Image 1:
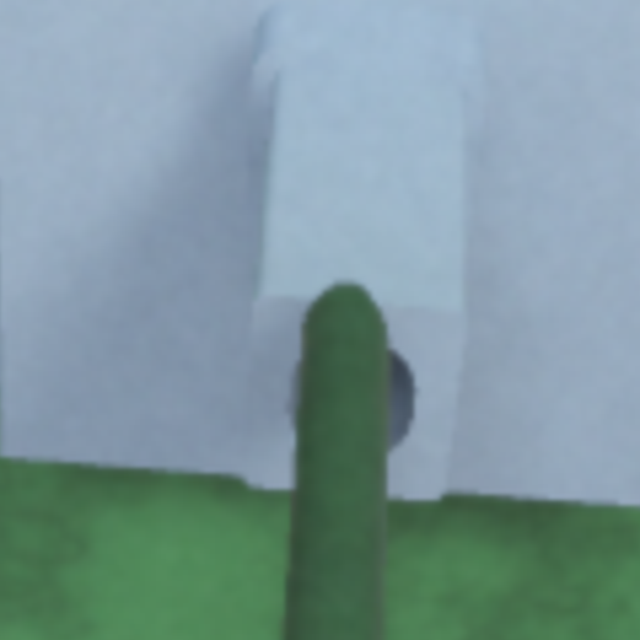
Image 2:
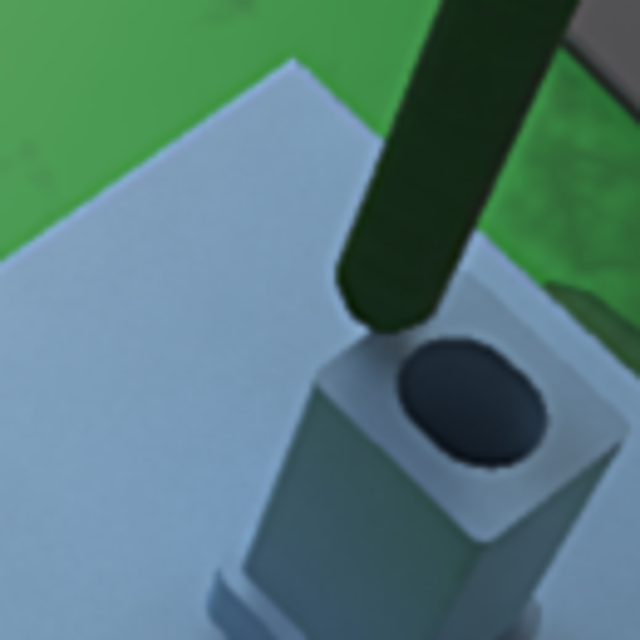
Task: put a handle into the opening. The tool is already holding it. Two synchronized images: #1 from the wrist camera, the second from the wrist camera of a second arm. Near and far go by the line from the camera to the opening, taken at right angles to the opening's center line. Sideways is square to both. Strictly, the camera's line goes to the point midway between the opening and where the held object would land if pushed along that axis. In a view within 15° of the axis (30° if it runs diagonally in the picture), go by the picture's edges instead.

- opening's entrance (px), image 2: (471, 402)

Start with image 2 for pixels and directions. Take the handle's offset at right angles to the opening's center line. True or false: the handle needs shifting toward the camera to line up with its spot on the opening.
True

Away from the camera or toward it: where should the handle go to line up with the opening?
Toward it

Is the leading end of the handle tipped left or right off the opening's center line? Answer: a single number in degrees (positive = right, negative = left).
0
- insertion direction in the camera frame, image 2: [0.02, 0.45, 0.89]
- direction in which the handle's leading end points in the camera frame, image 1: [0.02, -0.74, 0.67]
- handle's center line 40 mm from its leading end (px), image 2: (497, 29)
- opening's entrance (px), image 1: (351, 401)
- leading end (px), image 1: (348, 309)
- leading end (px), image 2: (377, 310)
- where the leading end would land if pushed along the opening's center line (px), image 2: (372, 321)
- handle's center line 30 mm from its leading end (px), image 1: (337, 551)

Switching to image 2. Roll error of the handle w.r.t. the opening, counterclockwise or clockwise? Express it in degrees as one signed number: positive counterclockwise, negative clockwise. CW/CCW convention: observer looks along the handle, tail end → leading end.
15

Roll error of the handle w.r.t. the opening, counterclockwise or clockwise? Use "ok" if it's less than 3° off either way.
counterclockwise
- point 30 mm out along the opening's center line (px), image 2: (567, 206)
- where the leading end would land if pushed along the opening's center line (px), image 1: (348, 295)
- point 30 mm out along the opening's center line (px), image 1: (341, 639)

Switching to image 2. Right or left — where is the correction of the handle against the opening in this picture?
Right

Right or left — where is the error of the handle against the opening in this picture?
Left
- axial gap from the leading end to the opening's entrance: 1.9 mm
